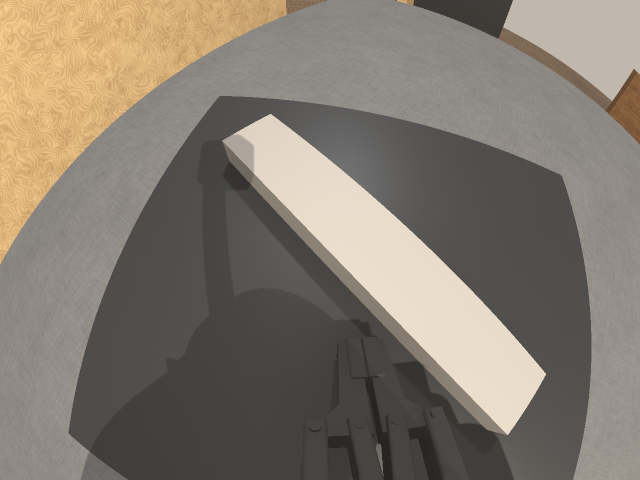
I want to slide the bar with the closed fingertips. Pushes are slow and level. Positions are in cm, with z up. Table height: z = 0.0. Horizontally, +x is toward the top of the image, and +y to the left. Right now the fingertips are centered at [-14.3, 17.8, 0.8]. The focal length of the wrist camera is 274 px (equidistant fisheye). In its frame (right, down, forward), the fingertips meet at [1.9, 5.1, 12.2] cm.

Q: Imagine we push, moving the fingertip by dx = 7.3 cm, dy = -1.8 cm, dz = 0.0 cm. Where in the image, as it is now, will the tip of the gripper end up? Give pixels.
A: [384, 215]

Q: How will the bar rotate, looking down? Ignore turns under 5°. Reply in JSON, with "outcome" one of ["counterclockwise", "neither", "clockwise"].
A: {"outcome": "counterclockwise"}
